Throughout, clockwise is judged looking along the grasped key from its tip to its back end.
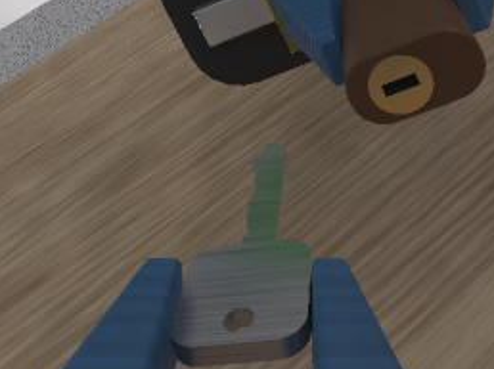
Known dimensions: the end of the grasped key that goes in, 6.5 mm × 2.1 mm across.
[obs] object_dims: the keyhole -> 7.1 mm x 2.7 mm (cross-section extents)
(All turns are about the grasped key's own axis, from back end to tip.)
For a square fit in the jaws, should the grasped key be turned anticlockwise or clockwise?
anticlockwise
